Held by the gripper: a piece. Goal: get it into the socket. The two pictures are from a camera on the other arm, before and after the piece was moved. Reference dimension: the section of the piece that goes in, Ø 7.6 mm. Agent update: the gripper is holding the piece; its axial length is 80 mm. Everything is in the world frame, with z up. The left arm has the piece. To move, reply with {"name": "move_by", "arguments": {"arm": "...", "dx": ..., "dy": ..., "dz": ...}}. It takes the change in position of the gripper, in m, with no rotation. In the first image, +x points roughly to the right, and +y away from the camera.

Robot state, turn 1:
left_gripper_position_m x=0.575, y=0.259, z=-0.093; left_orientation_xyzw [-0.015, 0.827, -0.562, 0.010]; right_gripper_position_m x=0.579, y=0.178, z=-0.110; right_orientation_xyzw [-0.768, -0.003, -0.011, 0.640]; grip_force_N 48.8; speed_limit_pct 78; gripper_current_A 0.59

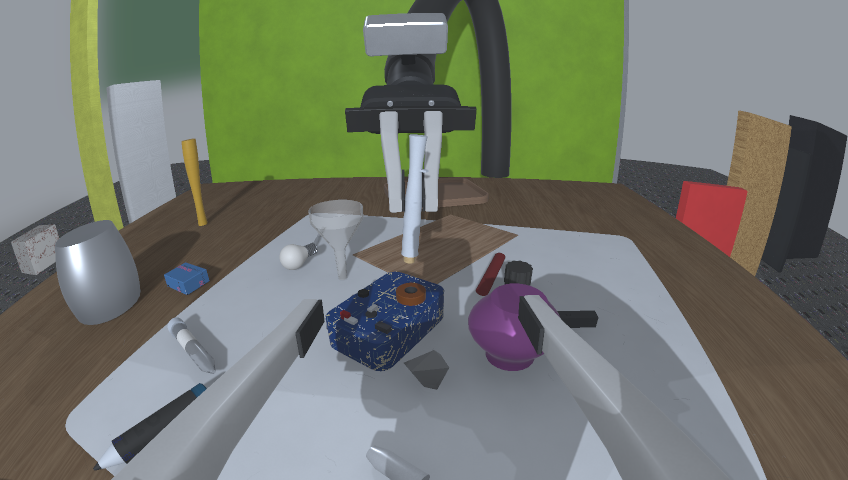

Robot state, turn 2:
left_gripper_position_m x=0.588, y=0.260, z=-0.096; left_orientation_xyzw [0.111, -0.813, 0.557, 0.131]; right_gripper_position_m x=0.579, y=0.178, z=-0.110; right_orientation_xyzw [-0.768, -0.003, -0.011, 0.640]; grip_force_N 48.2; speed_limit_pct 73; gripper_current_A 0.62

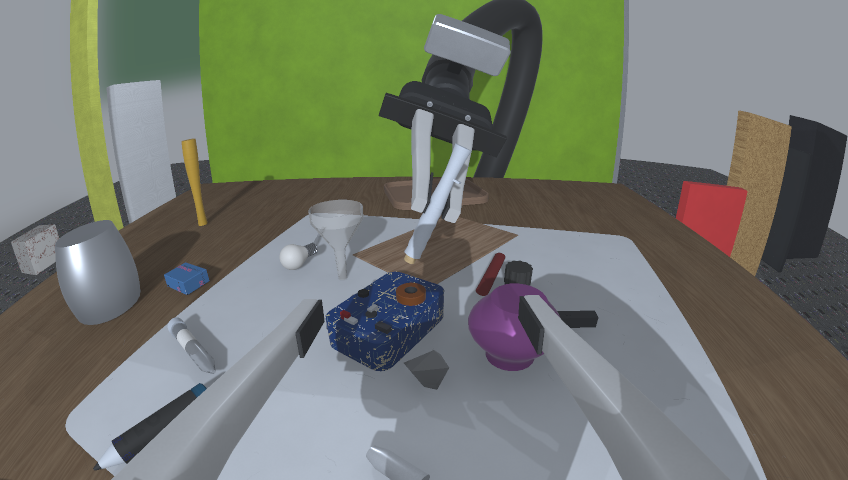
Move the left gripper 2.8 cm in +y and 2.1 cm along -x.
{"name": "move_by", "arguments": {"arm": "left", "dx": -0.021, "dy": 0.028, "dz": 0.000}}

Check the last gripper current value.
0.62 A
